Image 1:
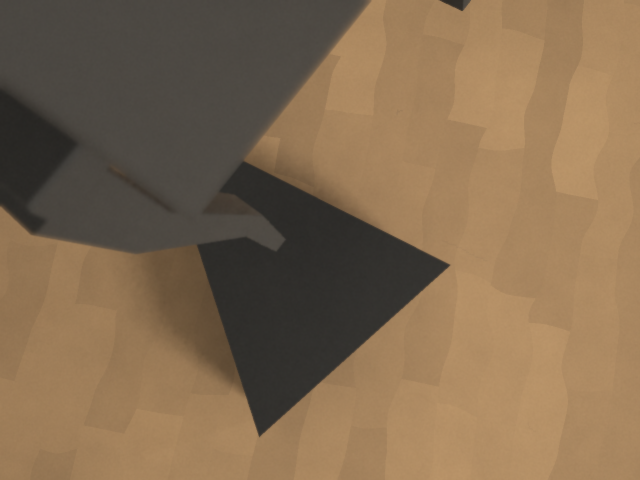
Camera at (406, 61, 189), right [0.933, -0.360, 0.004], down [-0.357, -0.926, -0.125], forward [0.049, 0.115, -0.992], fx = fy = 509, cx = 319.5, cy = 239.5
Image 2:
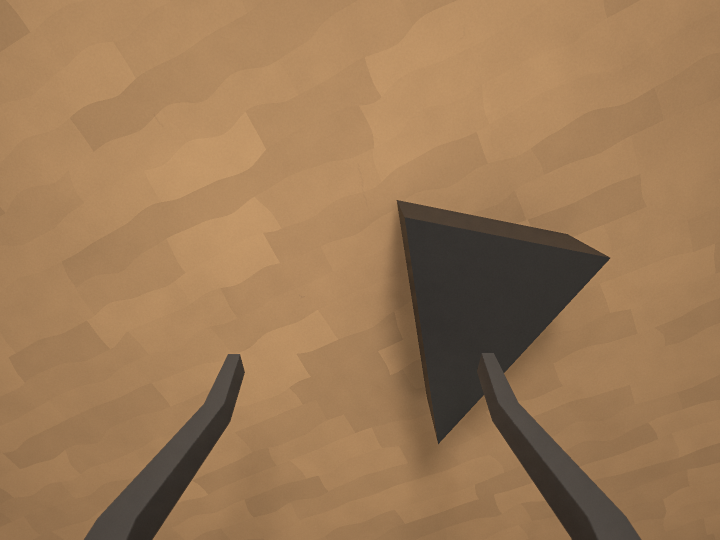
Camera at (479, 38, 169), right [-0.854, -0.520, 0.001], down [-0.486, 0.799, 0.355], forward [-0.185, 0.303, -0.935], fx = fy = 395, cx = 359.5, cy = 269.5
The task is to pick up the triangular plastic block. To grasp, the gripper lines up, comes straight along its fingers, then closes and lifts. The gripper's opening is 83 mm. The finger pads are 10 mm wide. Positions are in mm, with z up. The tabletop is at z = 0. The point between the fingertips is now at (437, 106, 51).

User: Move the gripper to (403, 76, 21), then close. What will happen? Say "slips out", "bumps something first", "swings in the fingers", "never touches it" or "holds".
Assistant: holds
